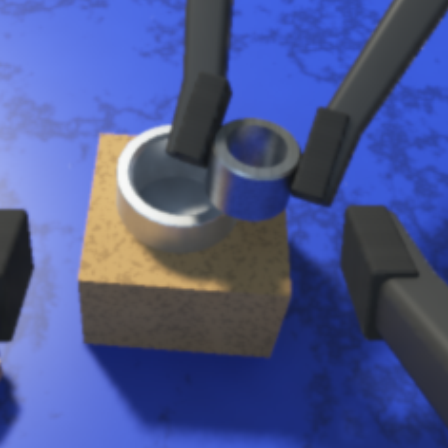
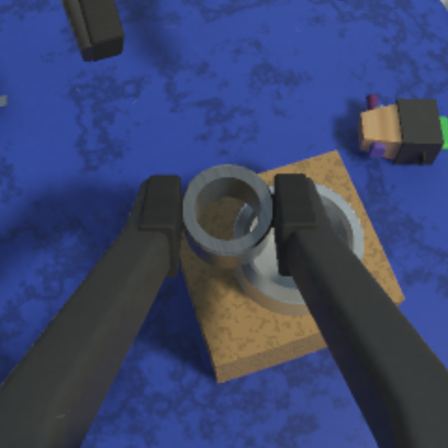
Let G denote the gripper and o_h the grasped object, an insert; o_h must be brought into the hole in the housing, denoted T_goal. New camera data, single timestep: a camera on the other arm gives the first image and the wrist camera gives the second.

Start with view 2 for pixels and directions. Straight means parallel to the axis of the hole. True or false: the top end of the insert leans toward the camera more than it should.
True
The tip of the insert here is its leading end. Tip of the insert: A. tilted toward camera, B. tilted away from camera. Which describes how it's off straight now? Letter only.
B
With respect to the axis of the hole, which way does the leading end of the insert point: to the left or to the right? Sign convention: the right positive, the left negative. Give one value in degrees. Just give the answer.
-1.1
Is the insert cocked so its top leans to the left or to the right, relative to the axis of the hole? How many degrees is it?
right, 1.1°
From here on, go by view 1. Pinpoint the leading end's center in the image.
[247, 188]
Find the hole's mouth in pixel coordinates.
[181, 172]
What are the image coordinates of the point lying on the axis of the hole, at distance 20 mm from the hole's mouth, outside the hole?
[185, 126]
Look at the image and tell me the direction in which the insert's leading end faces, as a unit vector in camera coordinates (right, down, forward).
[-0.08, 0.74, 0.67]
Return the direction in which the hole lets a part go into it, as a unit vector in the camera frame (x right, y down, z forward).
[-0.04, 0.66, 0.75]
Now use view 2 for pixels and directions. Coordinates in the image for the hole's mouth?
[299, 239]
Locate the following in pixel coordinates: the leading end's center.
[227, 225]
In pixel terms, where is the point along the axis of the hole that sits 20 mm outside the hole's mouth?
[307, 210]
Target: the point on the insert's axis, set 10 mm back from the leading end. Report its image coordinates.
[227, 215]
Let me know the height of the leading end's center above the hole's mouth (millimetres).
5.4 mm
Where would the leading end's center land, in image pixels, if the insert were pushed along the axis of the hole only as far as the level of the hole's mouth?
[227, 232]
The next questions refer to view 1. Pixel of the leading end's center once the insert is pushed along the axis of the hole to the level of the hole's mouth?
[244, 199]
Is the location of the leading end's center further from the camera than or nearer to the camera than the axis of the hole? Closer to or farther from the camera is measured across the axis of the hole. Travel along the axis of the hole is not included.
nearer
